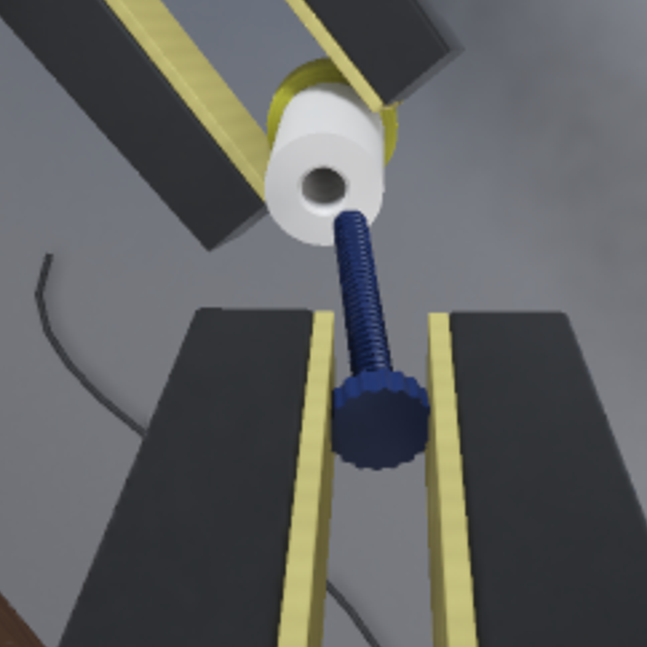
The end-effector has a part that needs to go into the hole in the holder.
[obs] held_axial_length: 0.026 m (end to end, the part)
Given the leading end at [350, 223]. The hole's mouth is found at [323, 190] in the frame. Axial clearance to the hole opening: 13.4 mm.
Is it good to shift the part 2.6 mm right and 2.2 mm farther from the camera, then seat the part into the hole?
No. That move goes the wrong way. Swing the part's rear end 7.1° left and 9.6° closer to the camera, pivoting on its leading end. Move the part 2.6 mm left and 2.2 mm farther from the camera. Then slide it straight in.
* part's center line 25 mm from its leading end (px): [379, 421]
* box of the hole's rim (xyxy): [301, 169, 345, 211]
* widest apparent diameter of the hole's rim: 45 px
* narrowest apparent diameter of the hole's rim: 42 px
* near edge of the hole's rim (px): [325, 169]
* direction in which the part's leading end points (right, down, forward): [-0.09, -0.59, 0.80]
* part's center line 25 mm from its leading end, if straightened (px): [339, 364]
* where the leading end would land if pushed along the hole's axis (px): [354, 170]
